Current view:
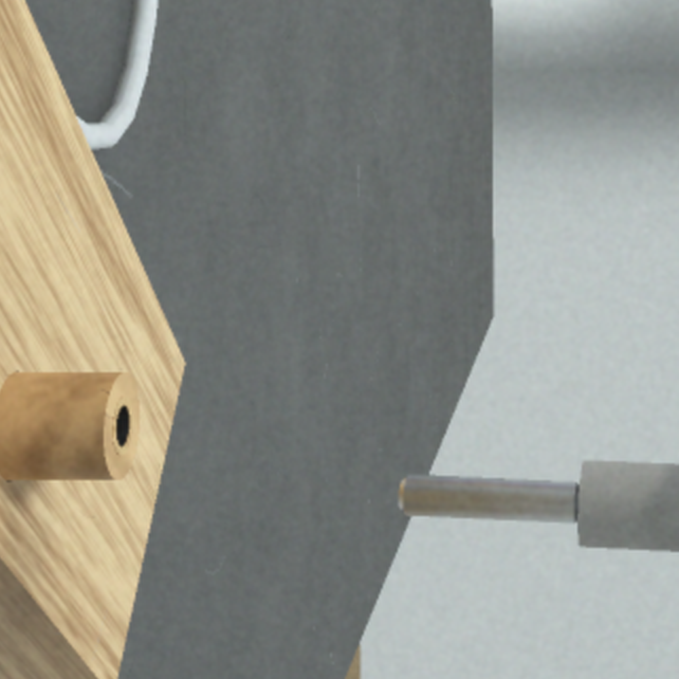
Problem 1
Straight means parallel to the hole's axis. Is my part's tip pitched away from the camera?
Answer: Yes.
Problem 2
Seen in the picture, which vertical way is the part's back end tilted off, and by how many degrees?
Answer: Down, 2.5°
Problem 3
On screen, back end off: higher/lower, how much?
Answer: Lower, 2.5°
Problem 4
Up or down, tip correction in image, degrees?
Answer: Down 2.5°
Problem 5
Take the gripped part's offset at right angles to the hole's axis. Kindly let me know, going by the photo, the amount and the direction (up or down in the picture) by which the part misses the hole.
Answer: Down, 6.9 mm
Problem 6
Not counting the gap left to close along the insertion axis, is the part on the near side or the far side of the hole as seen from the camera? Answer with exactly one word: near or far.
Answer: near
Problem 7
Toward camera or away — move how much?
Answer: 9.9 mm away from the camera.
